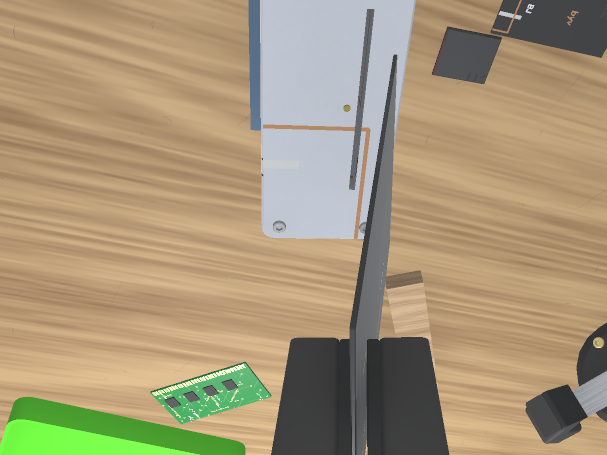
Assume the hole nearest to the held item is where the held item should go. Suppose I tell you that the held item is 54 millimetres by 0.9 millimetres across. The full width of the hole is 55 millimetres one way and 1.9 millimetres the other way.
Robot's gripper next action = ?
Tilt the held item's tail end 11° to the right and 3° further from the camera, pivoting on its tip. Roll it 5° clockwise, as seen from its tail end. Move the held item 5.5 mm to the left and 1.2 mm nearer to the camera. Then push it straight in.
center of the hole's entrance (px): (360, 108)
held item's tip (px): (391, 157)
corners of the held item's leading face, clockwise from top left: (393, 60), (397, 60), (390, 236), (387, 236)
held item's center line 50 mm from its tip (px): (373, 292)
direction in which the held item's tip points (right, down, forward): [0.12, -0.69, 0.71]
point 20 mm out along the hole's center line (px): (367, 148)
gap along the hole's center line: 24.8 mm
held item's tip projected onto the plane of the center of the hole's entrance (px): (380, 107)
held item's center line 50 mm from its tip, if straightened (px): (423, 296)
